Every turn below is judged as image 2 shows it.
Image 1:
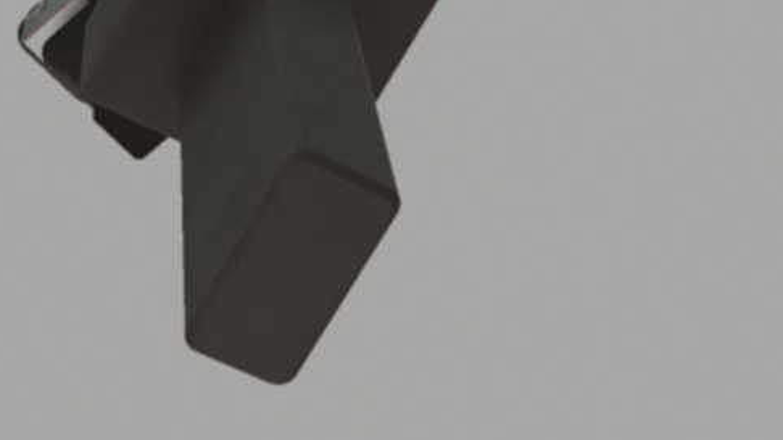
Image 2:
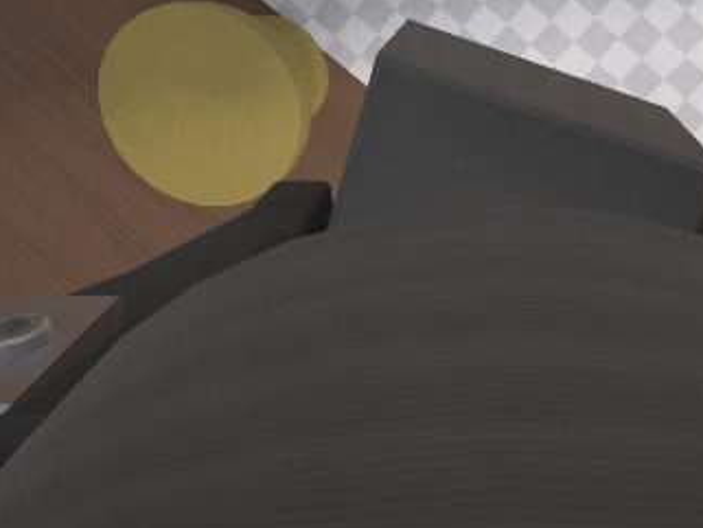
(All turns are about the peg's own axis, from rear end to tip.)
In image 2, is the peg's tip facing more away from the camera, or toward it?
away
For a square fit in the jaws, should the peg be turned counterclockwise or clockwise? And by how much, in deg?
19° counterclockwise
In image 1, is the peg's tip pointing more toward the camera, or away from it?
toward
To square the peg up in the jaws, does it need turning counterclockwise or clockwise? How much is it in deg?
19° counterclockwise
